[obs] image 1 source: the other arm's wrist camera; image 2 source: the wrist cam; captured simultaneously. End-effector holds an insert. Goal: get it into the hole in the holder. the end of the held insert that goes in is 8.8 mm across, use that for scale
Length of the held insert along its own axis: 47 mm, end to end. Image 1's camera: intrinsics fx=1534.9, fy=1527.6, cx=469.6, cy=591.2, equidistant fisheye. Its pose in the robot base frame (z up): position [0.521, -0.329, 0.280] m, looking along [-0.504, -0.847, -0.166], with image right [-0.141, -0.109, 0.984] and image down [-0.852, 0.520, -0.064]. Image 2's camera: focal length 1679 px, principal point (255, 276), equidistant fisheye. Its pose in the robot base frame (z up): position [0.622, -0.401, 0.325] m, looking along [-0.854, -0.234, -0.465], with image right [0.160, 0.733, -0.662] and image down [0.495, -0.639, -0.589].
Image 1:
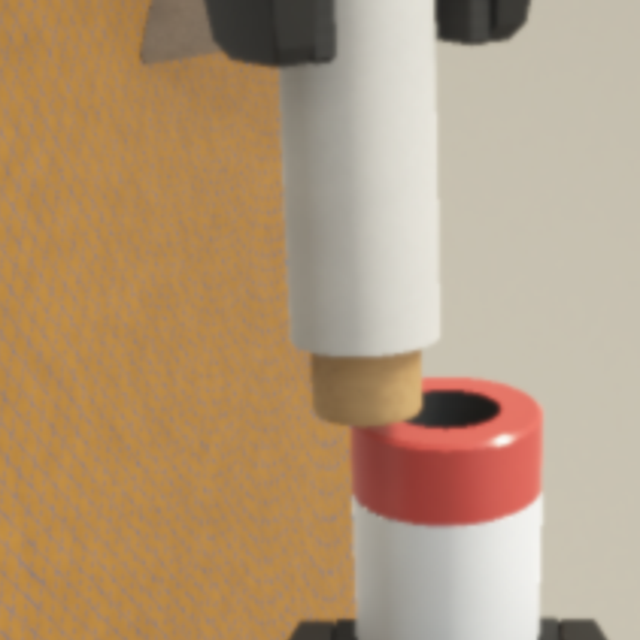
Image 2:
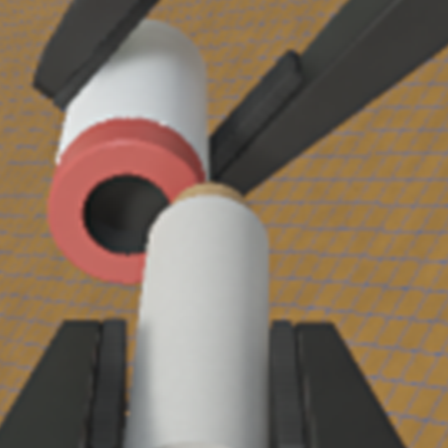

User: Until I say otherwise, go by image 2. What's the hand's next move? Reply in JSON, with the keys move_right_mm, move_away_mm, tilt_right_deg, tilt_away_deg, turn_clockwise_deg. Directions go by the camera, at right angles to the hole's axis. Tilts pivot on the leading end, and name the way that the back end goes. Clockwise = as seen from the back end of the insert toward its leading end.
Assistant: {"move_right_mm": -8.6, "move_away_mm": 0.9, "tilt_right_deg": 2, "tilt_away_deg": -3, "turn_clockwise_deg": 0}
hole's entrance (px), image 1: (446, 408)
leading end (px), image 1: (367, 410)
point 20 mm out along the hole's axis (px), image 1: (445, 179)
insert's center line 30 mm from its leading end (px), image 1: (355, 38)
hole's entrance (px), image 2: (126, 215)
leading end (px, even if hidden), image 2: (210, 220)
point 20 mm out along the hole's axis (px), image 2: (117, 303)
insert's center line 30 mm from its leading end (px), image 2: (200, 381)
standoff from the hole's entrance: 0.22 cm
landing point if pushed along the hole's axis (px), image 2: (210, 211)
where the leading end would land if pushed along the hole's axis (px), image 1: (368, 435)
